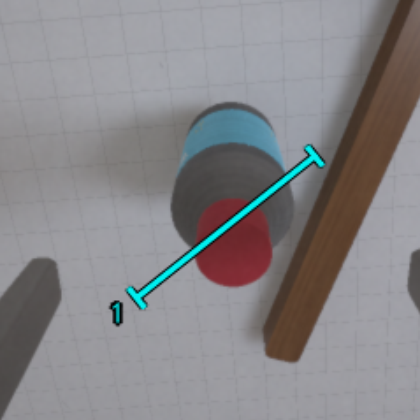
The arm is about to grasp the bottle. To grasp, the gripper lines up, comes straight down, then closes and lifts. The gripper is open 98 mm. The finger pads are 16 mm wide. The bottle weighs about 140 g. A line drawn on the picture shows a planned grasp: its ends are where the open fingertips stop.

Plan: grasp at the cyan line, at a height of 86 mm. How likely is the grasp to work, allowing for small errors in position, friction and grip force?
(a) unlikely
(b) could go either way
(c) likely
c
